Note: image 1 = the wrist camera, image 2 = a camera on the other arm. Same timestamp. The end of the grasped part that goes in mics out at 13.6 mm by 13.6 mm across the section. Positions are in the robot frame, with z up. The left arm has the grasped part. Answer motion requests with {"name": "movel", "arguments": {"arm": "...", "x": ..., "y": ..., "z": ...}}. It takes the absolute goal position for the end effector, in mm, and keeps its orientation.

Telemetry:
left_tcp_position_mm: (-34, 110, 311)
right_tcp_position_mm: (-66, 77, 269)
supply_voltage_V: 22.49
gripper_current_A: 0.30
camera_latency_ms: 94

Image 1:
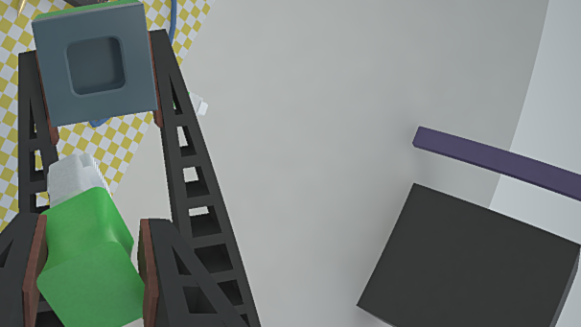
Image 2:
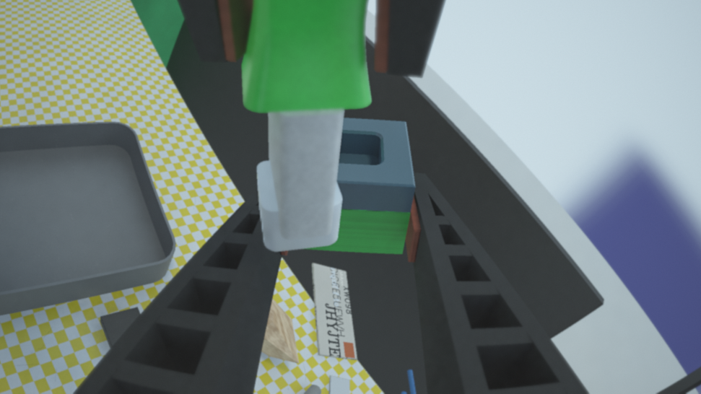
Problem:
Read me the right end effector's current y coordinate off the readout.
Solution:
77

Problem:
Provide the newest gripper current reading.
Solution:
0.30 A

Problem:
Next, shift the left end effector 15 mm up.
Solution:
{"name": "movel", "arguments": {"arm": "left", "x": -34, "y": 110, "z": 326}}
